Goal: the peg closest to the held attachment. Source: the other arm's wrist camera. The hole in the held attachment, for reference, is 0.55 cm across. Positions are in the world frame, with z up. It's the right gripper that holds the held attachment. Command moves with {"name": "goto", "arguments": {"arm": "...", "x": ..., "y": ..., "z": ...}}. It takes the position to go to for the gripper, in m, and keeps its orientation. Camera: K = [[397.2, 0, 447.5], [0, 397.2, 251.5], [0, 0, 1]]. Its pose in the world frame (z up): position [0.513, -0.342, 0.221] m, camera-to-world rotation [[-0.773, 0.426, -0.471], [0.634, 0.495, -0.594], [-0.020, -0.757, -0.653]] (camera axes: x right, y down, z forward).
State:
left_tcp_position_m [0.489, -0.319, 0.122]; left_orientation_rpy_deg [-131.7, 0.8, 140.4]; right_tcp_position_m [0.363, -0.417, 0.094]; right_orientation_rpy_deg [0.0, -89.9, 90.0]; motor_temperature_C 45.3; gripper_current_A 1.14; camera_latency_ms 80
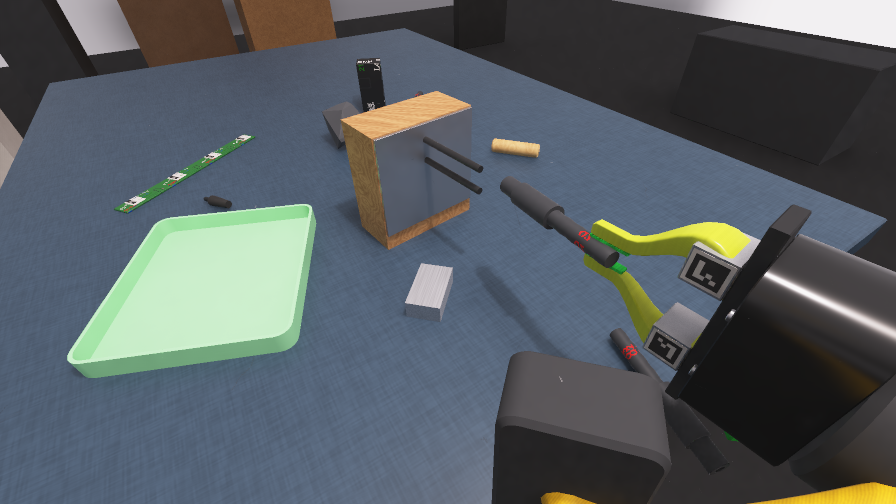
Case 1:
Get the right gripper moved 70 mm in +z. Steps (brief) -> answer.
Now at [0.363, -0.417, 0.094]
Move by [0.000, 0.000, 0.070]
x: 0.363 + 0.000 = 0.363
y: -0.417 + 0.000 = -0.417
z: 0.094 + 0.070 = 0.164
=> {"name": "goto", "arguments": {"arm": "right", "x": 0.363, "y": -0.417, "z": 0.164}}
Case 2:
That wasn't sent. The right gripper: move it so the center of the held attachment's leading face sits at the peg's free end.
{"name": "goto", "arguments": {"arm": "right", "x": 0.361, "y": -0.444, "z": 0.093}}
